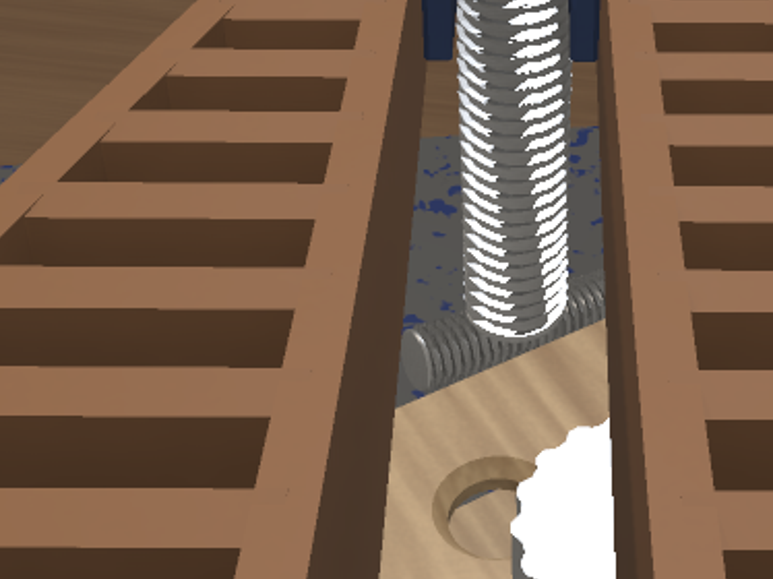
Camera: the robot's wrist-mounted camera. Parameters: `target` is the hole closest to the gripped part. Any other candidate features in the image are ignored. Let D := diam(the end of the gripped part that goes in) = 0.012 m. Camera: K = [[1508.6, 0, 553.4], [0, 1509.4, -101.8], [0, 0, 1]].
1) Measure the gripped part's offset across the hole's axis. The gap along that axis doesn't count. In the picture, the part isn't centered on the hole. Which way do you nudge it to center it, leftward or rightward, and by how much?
Leftward, 2.5 mm

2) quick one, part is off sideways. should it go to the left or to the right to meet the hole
to the left

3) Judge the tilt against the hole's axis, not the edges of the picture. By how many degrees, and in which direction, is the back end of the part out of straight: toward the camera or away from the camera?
5°, toward the camera

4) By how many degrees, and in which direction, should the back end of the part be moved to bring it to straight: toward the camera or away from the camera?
5°, away from the camera

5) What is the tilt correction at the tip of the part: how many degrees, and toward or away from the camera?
5° toward the camera
